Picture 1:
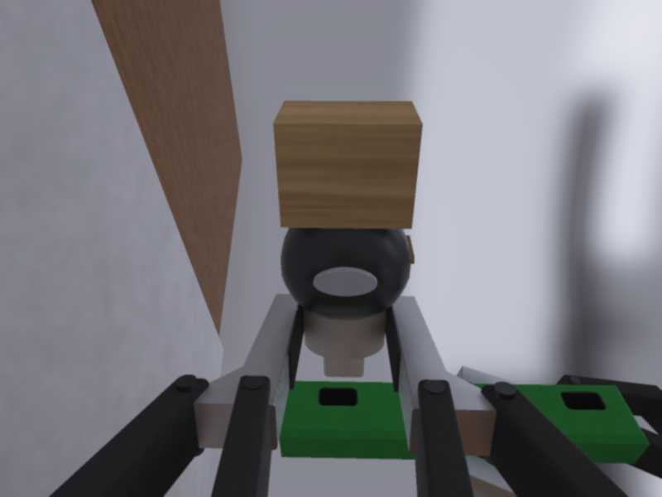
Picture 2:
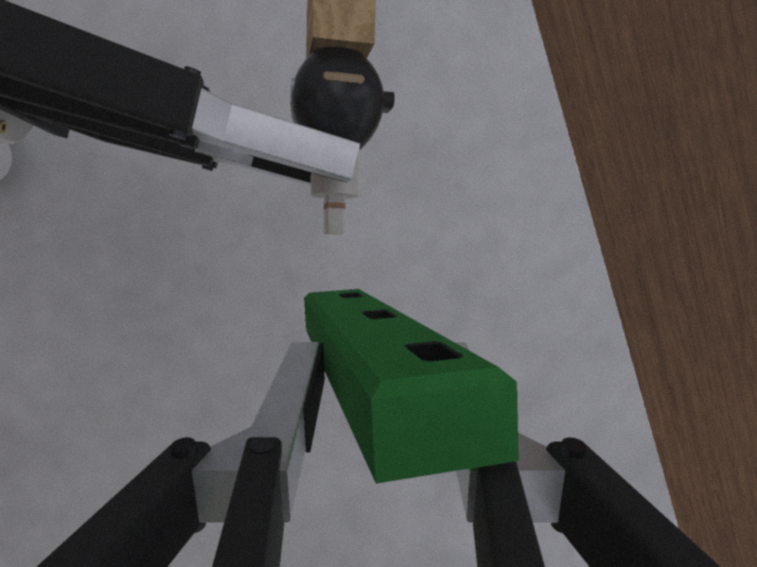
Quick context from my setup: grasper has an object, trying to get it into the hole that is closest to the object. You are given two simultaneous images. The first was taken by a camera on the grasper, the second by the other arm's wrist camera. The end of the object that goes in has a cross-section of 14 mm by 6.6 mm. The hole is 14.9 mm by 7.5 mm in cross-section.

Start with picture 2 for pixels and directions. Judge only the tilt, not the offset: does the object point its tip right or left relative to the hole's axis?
Left

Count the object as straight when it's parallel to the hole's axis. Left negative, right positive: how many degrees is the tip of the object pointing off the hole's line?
-5°

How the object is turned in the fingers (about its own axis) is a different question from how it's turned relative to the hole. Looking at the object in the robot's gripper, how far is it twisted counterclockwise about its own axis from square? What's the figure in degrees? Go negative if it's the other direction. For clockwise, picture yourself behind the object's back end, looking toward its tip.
0

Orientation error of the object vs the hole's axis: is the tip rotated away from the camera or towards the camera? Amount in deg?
Towards, 1°

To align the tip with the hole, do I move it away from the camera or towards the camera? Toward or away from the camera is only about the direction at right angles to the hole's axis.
Away
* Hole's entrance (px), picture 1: (337, 396)
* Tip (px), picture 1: (343, 370)
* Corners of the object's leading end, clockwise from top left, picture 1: (325, 363), (362, 364), (362, 377), (324, 376)
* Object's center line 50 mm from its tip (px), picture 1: (345, 250)
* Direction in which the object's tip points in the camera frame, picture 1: [0.00, 0.85, 0.53]
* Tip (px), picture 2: (333, 234)
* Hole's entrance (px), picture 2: (350, 295)
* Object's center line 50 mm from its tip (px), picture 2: (336, 96)
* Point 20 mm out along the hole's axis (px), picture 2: (347, 242)
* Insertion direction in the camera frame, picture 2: [0.05, 0.99, 0.11]
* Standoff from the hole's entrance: 23.5 mm
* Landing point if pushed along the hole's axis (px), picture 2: (337, 296)
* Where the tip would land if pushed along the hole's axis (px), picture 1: (342, 409)

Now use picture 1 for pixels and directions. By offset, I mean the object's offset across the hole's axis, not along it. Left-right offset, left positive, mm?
-2.1 mm
